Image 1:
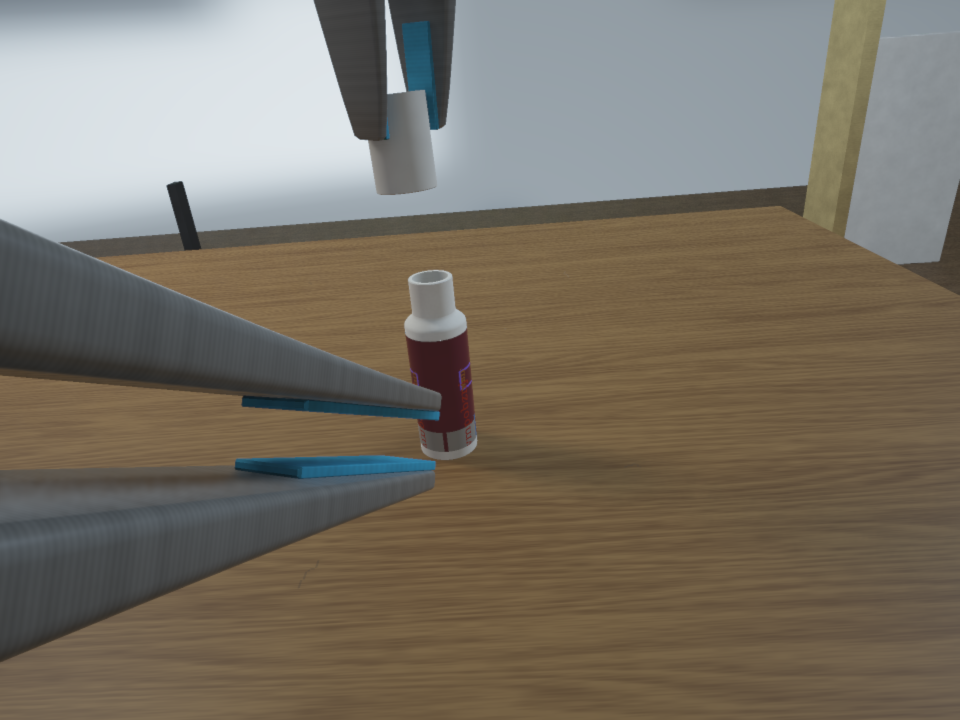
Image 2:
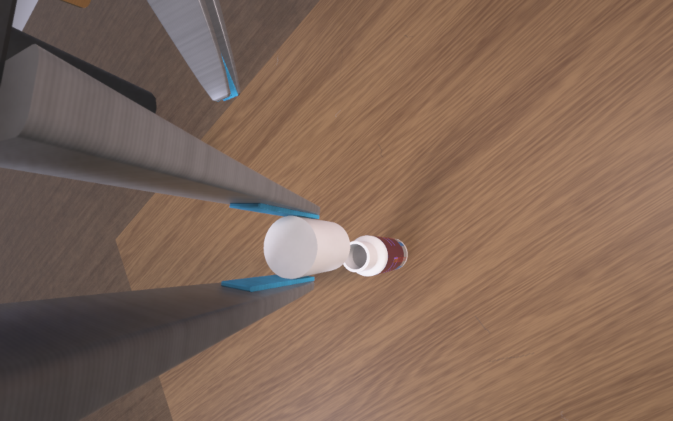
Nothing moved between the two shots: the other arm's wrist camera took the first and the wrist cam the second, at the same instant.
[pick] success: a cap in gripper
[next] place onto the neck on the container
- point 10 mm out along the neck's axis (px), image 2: (347, 257)
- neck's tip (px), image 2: (354, 256)
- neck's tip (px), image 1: (429, 276)
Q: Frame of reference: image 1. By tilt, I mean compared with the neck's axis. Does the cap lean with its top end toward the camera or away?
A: away
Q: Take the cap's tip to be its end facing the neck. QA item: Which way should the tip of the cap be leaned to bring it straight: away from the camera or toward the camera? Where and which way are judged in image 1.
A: The tip should be leaned 2.8° away from the camera.
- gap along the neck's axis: 33.7 mm
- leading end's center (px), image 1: (407, 189)
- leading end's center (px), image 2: (327, 245)
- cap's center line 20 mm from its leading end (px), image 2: (305, 246)
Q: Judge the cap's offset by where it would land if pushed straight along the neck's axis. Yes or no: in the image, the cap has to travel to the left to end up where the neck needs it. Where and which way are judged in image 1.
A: No
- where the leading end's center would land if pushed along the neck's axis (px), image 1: (418, 281)
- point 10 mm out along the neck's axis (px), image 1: (427, 251)
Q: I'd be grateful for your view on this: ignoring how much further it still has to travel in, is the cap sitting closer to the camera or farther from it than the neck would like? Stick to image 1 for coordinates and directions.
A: closer
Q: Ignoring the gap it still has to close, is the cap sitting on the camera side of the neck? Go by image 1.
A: Yes
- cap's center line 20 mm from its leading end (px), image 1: (398, 129)
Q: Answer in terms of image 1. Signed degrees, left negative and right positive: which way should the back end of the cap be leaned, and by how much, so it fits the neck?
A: +1.6°
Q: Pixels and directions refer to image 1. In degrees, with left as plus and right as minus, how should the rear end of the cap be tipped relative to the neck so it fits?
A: -1.6°
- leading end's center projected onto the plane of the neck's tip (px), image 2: (356, 246)
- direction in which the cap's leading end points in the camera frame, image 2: [0.39, 0.10, 0.92]
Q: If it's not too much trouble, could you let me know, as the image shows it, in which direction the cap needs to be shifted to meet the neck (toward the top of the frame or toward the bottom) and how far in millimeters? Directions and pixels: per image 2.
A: Toward the bottom of the frame, 5.5 mm
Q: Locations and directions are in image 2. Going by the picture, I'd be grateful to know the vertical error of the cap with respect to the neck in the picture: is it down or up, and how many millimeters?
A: Up, 5.5 mm
